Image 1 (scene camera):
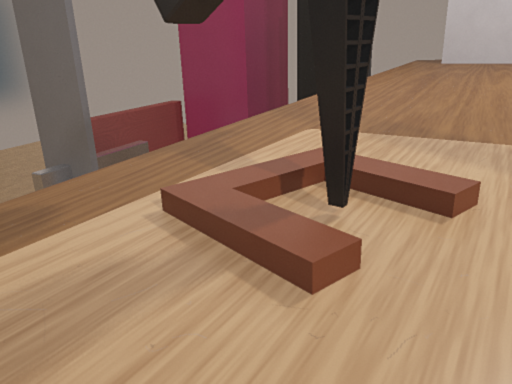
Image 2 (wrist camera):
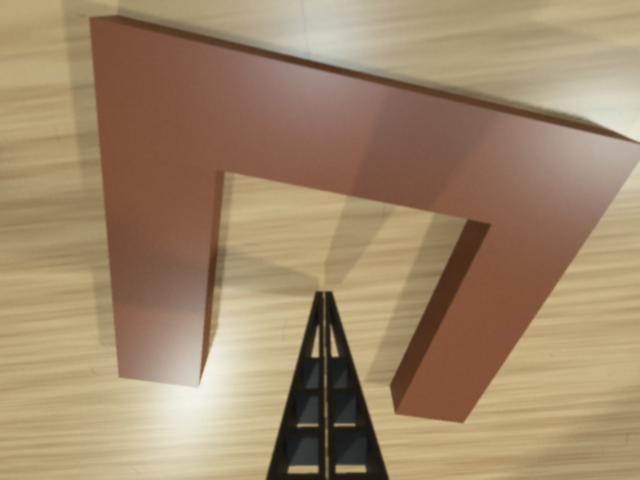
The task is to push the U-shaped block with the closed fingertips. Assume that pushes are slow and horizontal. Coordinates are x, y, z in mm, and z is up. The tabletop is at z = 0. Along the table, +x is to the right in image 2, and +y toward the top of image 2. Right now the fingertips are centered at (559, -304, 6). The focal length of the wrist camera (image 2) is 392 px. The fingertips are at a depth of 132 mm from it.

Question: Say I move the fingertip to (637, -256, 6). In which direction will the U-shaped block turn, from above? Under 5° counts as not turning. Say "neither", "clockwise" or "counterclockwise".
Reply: counterclockwise

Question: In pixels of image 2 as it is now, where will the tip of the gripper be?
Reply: (610, 164)

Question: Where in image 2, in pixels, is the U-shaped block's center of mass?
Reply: (341, 242)

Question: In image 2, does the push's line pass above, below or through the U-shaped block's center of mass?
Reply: Below it
